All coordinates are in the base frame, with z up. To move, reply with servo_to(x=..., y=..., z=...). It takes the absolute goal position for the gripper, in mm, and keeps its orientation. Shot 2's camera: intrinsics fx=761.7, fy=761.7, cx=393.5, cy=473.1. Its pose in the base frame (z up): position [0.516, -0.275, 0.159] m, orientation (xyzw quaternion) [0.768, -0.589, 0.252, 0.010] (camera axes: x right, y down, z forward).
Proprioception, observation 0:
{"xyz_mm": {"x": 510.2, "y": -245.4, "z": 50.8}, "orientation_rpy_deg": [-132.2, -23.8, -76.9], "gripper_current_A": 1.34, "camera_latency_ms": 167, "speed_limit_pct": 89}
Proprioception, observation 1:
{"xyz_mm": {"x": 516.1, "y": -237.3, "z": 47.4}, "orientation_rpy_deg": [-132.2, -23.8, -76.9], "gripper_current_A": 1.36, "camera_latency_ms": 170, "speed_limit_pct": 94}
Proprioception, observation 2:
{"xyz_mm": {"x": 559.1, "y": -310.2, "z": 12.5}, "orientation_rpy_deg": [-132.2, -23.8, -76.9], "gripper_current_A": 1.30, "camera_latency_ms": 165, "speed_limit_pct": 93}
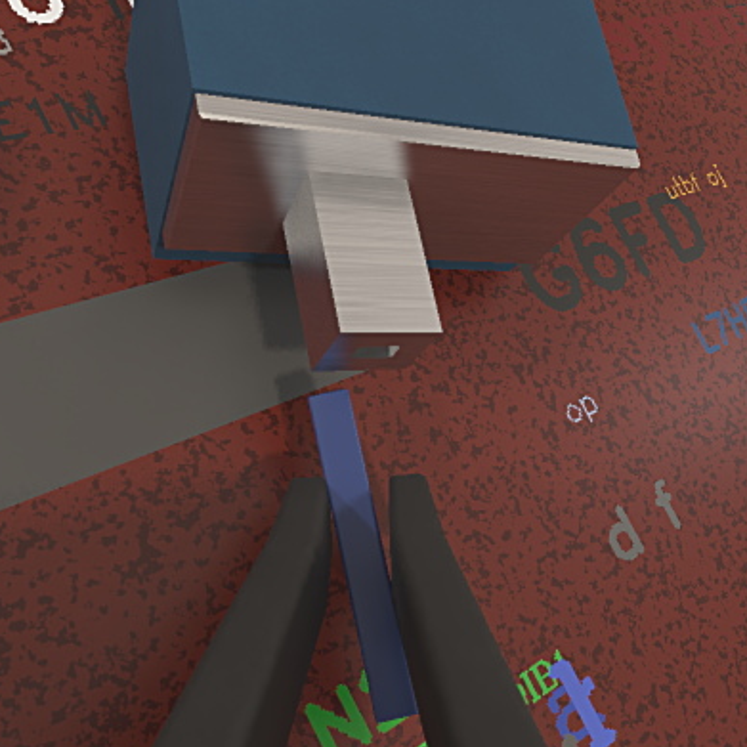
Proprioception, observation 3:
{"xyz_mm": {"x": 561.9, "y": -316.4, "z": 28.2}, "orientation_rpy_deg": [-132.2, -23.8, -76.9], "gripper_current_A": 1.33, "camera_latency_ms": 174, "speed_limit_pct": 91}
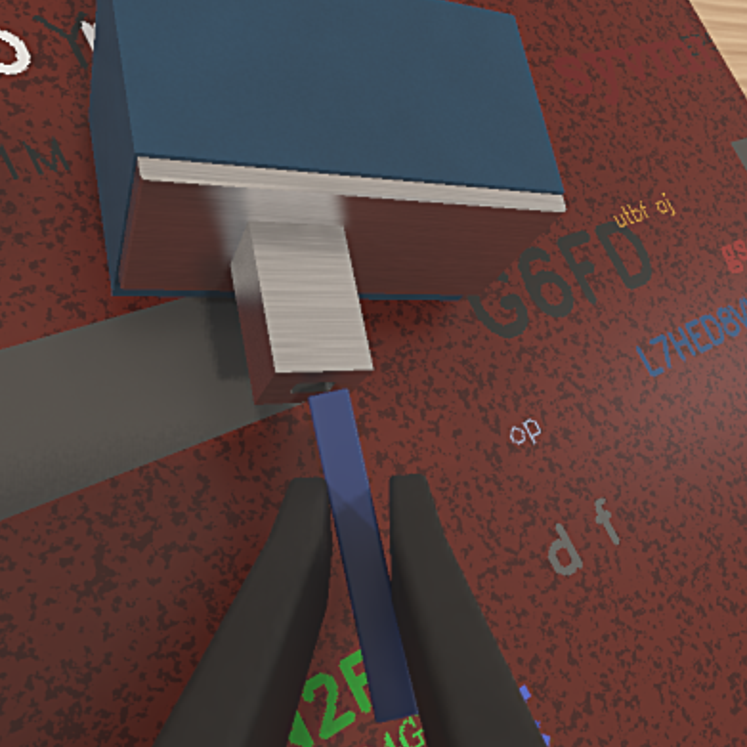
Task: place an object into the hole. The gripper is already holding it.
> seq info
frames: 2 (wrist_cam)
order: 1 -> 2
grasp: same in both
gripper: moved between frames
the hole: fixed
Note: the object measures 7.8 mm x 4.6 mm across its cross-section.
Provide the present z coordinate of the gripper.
28.2
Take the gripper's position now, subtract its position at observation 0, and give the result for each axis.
{"x": 51.7, "y": -71.0, "z": -22.6}
